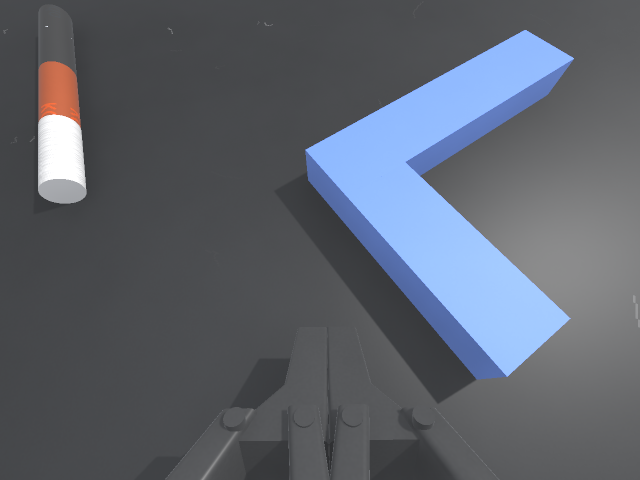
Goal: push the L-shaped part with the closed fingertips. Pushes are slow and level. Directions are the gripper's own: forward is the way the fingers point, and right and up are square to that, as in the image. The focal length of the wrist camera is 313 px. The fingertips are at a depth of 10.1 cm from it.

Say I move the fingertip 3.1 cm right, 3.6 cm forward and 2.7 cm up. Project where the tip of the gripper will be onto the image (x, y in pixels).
(404, 228)

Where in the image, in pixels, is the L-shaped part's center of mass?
(441, 162)

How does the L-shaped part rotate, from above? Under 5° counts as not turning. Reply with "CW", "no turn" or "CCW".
no turn

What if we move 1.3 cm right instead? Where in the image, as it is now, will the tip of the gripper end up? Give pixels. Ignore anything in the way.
(368, 352)

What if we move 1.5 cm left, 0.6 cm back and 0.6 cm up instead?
(276, 354)
